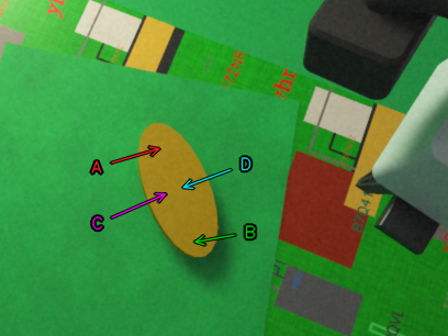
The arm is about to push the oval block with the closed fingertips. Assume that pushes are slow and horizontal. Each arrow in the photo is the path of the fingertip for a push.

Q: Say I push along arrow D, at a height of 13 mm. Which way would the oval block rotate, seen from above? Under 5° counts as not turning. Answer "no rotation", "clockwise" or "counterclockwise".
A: no rotation

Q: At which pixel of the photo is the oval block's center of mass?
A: [176, 190]
